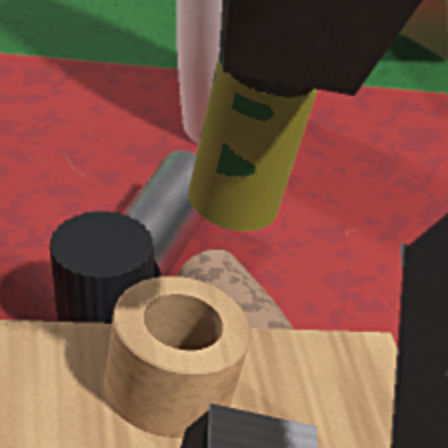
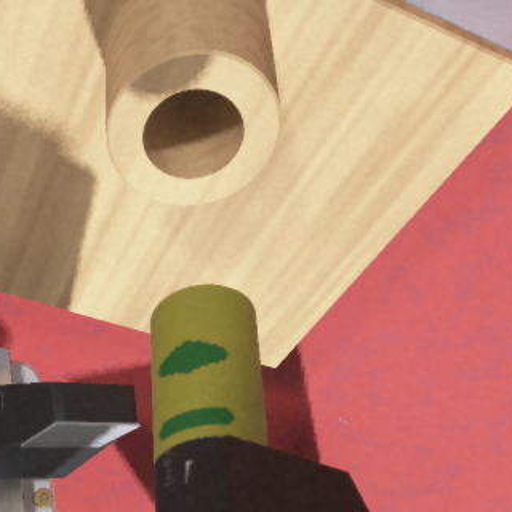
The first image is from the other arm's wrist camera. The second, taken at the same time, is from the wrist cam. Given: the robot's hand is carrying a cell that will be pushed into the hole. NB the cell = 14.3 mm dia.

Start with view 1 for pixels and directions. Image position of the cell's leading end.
(232, 202)
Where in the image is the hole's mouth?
(183, 321)
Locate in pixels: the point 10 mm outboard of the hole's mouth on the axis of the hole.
(193, 280)
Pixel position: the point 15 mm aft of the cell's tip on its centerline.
(255, 118)
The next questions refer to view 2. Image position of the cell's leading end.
(202, 319)
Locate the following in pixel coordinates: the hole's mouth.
(193, 136)
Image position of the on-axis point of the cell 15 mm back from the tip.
(208, 411)
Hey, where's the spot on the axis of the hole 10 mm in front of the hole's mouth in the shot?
(196, 184)
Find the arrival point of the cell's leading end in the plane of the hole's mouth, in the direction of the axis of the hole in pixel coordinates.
(192, 164)
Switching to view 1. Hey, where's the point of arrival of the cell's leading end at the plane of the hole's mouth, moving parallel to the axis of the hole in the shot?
(198, 338)
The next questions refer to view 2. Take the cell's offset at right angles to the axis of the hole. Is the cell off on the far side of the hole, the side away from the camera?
Yes
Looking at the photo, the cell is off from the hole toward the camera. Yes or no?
No
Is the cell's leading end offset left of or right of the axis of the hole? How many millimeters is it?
Left, 0.3 mm
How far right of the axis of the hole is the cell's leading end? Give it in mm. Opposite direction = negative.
-0.3
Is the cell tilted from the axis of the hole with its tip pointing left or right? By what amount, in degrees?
Right, 0.2°
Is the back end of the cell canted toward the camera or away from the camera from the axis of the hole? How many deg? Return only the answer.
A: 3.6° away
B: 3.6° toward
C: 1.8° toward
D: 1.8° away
D
